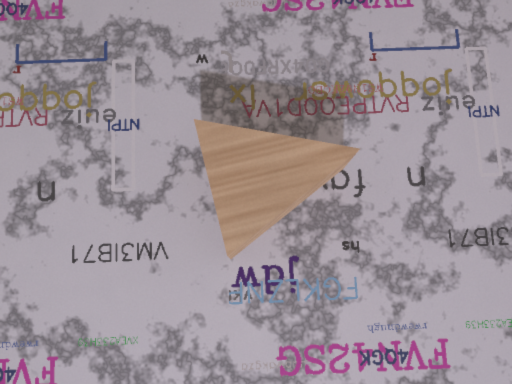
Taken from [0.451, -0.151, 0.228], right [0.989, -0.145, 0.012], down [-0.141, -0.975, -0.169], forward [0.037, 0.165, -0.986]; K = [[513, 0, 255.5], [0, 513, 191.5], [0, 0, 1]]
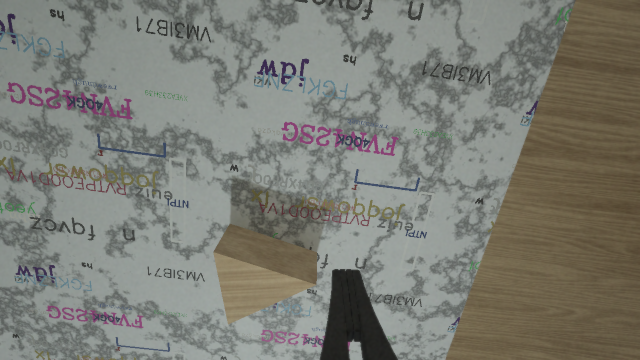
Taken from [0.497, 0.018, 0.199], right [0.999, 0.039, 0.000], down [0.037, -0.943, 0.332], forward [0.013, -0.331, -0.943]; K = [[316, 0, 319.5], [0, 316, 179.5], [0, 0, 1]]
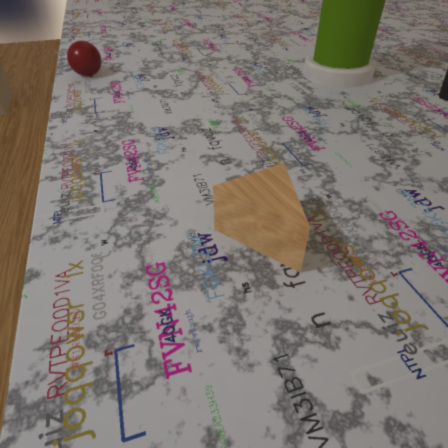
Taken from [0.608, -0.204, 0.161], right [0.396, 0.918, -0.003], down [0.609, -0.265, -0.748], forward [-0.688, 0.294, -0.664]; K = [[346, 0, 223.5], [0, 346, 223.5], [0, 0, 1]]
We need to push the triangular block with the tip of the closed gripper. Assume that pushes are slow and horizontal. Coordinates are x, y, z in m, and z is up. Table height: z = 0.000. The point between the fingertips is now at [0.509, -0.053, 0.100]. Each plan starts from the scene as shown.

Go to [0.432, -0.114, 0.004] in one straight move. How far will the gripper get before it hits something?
About 0.091 m

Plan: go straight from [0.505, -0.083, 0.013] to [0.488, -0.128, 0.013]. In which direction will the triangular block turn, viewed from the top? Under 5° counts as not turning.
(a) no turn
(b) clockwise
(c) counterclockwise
b

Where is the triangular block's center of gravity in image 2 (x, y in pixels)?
[258, 270]

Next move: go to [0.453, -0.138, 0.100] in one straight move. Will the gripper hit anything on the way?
No.

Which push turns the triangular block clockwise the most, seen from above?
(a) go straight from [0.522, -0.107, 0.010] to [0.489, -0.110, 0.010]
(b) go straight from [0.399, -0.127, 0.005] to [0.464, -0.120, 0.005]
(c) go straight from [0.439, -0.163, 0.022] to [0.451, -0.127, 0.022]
(c)

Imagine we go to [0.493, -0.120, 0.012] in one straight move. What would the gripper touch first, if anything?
The triangular block

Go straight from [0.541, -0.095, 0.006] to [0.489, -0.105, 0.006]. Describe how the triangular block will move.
It slides, and turns clockwise by about 10° (seen from above).

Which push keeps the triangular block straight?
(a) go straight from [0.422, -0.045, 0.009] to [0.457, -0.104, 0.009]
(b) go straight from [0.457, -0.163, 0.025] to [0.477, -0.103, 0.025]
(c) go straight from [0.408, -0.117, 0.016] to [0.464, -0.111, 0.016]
(c)

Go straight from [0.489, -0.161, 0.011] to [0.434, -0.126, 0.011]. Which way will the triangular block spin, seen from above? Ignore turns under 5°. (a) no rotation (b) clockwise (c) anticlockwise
b

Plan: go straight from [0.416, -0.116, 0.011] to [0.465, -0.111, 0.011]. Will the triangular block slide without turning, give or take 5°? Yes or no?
Yes
